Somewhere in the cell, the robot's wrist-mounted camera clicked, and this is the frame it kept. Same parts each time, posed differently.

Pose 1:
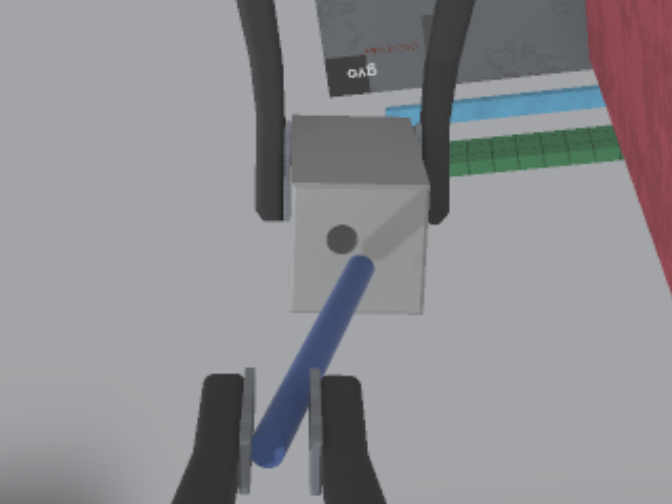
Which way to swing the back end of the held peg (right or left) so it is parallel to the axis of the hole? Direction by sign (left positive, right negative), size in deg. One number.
-13

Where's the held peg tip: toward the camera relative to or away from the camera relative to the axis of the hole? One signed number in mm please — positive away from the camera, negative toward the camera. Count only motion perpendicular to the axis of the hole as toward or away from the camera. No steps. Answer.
3.3

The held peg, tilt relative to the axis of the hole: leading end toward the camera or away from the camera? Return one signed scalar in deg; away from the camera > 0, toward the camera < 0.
3

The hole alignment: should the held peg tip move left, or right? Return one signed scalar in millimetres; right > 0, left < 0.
-2.4
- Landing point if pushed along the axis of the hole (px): (359, 257)

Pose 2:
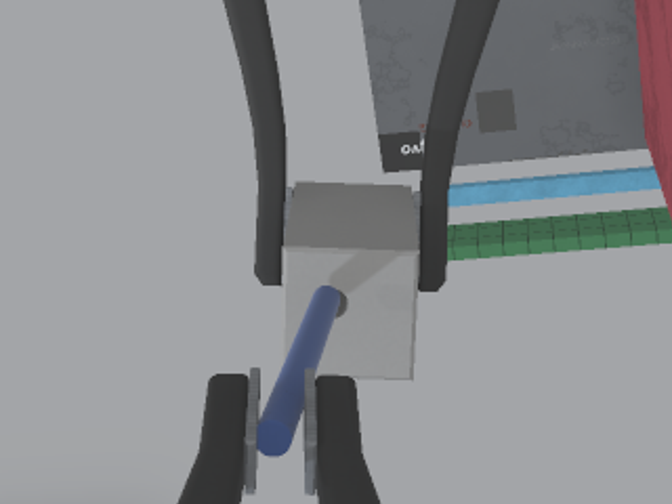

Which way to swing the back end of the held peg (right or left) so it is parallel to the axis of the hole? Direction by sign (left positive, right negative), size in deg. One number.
-5

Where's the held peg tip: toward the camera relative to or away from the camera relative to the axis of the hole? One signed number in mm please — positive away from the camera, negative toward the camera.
-2.3

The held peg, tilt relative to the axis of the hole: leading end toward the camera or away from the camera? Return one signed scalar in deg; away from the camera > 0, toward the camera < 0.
5

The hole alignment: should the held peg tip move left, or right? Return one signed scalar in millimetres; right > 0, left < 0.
1.0
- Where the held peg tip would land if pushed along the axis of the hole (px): (327, 289)

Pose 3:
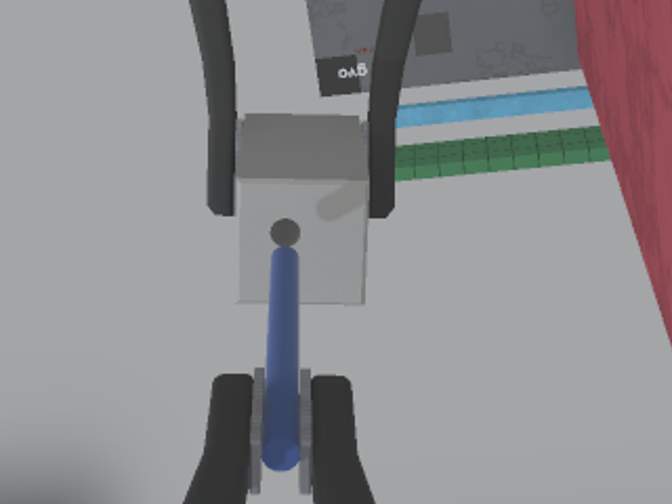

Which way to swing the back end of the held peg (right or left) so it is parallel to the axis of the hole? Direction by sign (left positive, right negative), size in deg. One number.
0

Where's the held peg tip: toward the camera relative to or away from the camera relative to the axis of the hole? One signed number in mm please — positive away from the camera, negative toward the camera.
0.0

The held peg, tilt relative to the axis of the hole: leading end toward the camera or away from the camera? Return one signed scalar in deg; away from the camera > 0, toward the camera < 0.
0

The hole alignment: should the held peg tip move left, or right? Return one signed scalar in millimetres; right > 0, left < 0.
0.0
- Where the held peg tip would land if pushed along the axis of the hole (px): (285, 232)

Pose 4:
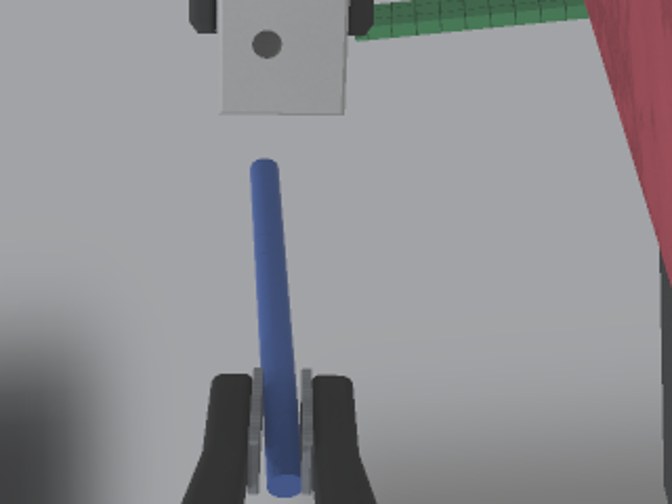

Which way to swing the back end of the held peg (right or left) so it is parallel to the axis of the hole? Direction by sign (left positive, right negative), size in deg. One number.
3

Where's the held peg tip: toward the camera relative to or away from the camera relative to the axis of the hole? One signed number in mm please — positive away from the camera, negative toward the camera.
9.9

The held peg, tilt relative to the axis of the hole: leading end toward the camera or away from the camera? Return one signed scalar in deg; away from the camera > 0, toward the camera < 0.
-15

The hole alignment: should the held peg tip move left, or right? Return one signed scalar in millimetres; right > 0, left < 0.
0.3
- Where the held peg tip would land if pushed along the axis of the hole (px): (264, 98)

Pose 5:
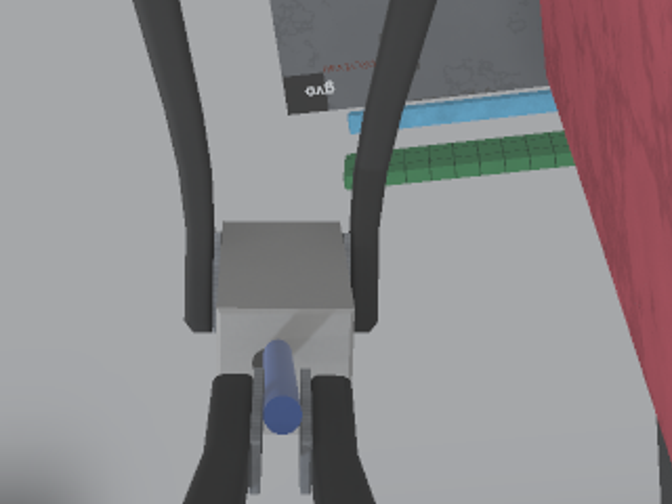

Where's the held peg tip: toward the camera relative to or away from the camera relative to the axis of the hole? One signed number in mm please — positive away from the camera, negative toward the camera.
-2.3

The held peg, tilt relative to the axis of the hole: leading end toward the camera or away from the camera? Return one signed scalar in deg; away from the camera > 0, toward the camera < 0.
20

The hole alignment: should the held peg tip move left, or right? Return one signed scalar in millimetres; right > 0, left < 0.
-1.6
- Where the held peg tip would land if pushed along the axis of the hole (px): (277, 349)

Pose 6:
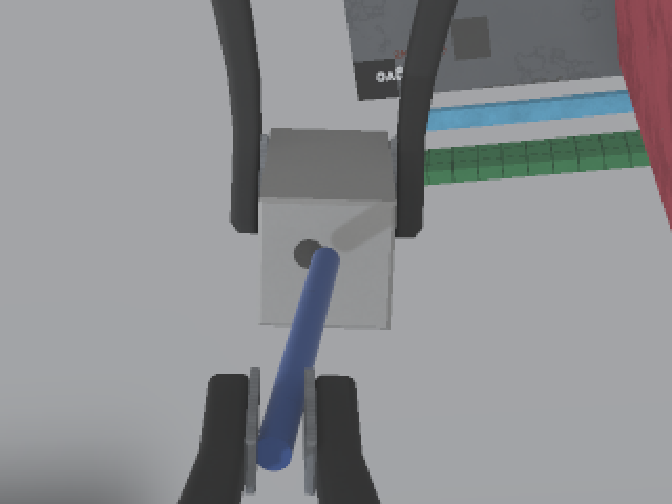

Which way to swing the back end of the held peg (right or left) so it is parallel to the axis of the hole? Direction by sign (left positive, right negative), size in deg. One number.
-6

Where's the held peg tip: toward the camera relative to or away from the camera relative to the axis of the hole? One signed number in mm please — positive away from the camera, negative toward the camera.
-1.0

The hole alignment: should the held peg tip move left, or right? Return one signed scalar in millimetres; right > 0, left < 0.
-2.7
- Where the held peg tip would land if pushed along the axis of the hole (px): (326, 248)

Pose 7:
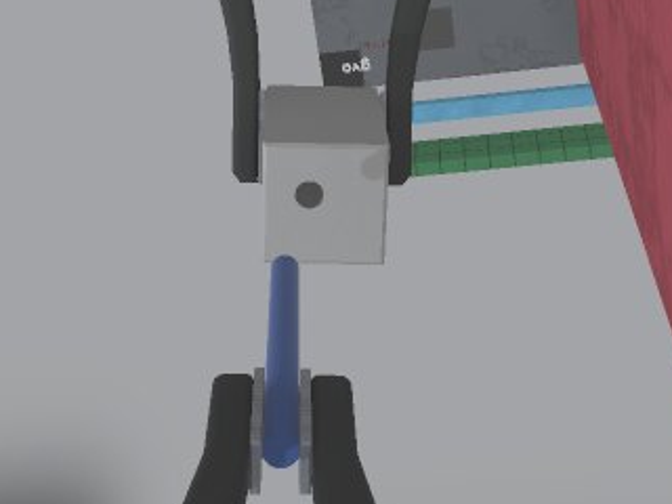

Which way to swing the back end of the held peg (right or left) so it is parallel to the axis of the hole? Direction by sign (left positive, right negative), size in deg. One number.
0

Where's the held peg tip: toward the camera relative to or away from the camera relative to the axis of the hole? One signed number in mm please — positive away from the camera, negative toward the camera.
3.9

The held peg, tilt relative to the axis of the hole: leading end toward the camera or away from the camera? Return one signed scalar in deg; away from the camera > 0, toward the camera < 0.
2

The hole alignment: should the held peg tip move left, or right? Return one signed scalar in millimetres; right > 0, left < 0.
4.1
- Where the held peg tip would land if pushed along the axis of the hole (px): (286, 216)

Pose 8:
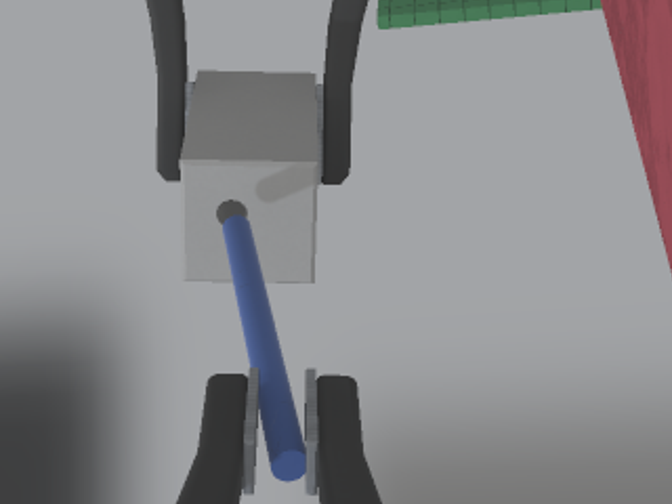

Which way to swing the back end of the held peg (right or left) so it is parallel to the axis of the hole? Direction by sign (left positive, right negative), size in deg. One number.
9

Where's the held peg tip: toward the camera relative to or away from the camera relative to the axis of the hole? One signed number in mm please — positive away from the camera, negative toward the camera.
-1.5

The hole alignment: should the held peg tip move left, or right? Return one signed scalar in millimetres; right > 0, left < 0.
-0.9
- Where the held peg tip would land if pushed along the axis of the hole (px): (238, 206)
